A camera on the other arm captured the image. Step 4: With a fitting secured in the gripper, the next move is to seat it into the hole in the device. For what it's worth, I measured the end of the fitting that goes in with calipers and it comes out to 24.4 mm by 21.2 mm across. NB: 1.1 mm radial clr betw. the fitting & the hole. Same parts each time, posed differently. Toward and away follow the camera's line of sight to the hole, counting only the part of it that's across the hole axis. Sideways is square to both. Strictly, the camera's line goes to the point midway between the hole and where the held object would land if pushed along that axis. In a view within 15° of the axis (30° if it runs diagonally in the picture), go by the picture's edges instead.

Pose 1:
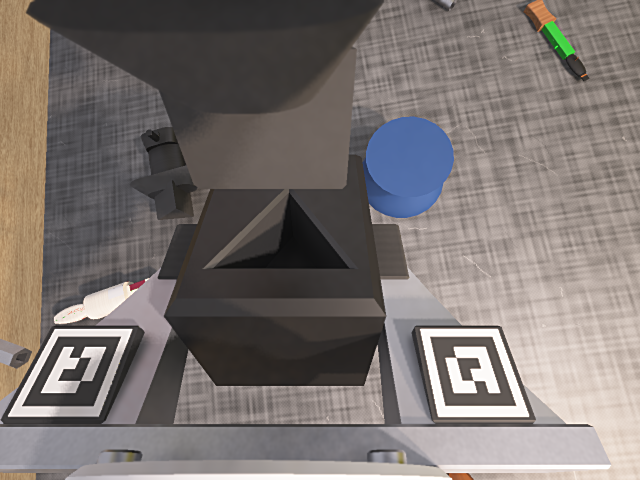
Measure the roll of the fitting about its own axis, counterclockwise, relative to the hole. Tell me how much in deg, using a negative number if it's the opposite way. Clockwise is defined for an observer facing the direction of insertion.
0
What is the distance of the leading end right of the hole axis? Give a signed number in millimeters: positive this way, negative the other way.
0.0
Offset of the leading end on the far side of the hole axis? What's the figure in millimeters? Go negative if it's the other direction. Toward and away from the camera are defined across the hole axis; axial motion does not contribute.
0.0
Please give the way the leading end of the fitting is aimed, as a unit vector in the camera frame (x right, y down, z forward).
[0.00, 0.67, 0.74]

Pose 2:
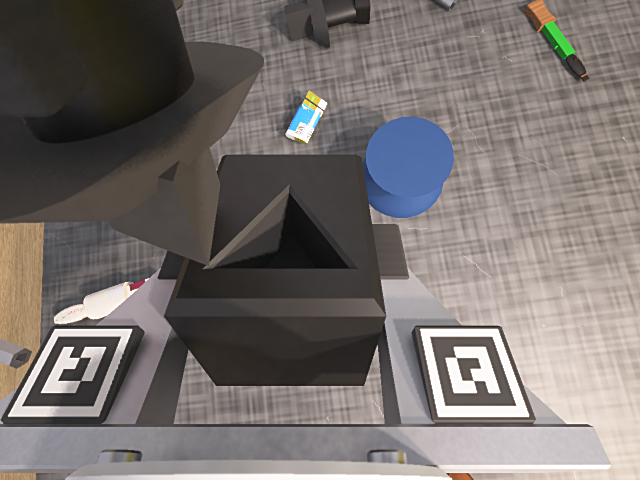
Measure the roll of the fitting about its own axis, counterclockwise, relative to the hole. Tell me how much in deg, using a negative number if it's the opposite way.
-23
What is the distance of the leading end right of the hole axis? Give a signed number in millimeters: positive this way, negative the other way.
-19.9
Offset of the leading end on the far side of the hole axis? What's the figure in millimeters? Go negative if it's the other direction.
8.1
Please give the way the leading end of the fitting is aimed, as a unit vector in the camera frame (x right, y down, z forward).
[0.00, 0.67, 0.74]

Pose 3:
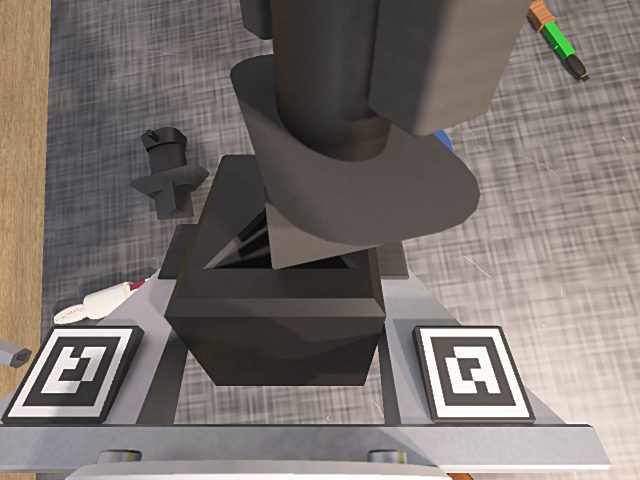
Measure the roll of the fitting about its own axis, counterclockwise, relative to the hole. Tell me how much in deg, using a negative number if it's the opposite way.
18
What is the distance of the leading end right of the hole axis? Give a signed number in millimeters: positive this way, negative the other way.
8.1
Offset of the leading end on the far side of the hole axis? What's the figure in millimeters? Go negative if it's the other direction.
-0.8
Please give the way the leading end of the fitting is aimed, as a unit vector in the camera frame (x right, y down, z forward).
[-0.05, 0.67, 0.74]

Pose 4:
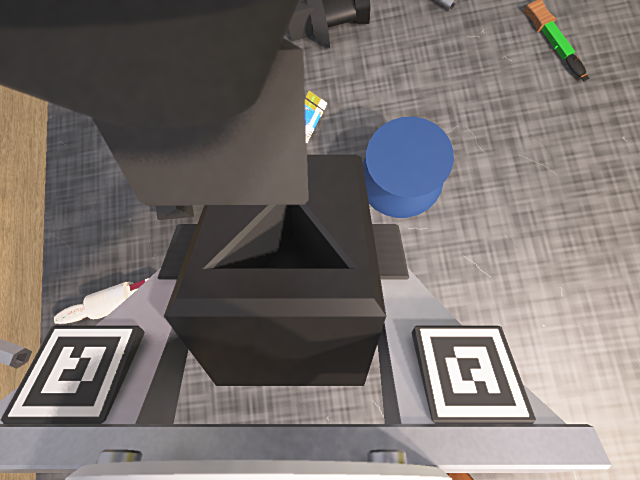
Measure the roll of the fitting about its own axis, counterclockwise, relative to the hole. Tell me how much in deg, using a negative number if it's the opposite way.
1
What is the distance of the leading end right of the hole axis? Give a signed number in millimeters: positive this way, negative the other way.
-7.1
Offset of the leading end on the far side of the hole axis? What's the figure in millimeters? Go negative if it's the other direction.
-4.2
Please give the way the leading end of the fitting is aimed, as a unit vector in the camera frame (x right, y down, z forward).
[0.00, 0.67, 0.74]

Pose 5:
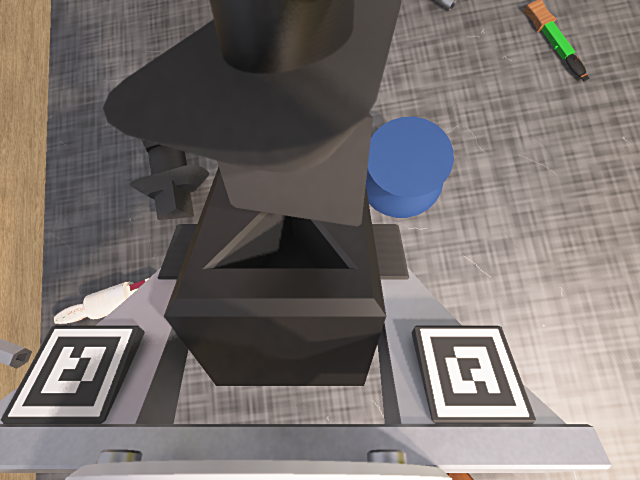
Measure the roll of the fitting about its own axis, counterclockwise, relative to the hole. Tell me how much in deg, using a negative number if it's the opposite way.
-13
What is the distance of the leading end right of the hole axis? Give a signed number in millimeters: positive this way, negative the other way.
5.0
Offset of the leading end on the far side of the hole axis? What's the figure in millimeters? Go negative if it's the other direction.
0.3
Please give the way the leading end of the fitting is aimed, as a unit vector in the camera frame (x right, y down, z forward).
[0.02, 0.65, 0.76]

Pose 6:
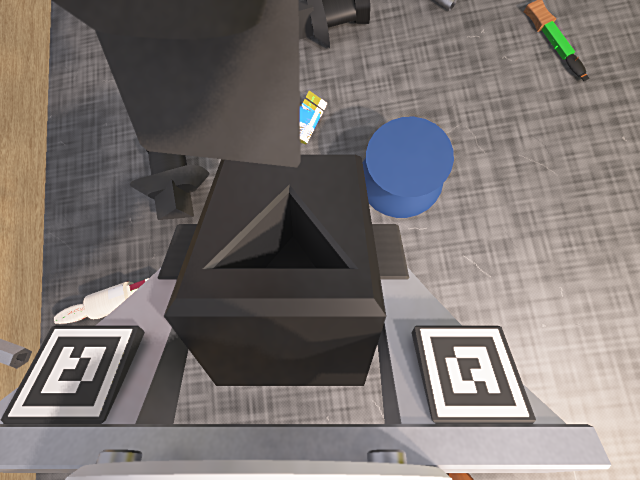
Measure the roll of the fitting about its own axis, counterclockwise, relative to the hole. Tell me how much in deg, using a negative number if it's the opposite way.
-9
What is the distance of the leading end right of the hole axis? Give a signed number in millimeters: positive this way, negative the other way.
-5.7
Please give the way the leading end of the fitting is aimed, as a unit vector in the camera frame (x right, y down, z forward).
[-0.03, 0.72, 0.70]

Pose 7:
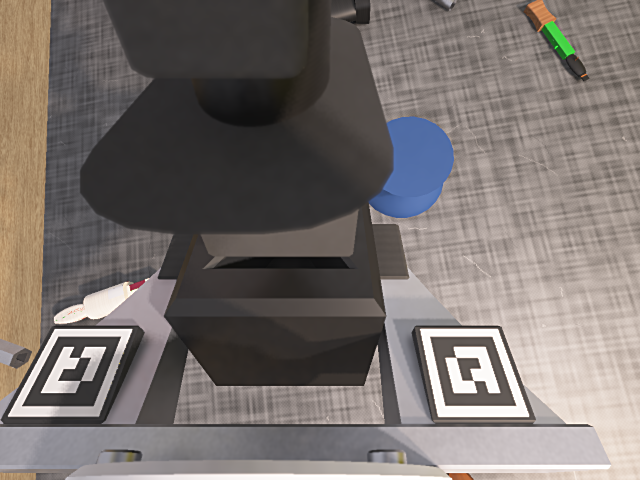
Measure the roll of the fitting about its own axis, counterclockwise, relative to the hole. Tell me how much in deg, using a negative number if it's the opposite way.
0
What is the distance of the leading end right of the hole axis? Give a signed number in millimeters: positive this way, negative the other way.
0.3
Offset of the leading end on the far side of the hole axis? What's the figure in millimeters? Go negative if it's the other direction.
-6.6
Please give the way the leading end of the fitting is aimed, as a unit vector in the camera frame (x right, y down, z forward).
[0.00, 0.67, 0.74]

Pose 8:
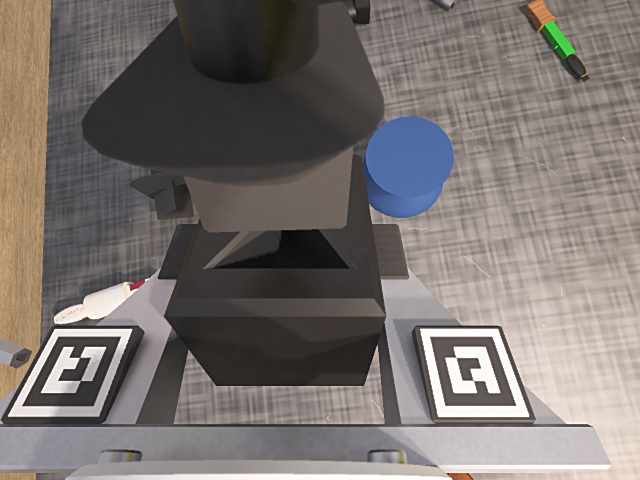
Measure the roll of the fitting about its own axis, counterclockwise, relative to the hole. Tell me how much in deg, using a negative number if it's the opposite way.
3
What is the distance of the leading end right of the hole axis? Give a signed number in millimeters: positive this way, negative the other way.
-0.3
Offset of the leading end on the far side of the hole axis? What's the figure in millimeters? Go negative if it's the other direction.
-2.3
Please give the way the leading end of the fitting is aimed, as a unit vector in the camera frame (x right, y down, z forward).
[0.00, 0.67, 0.74]
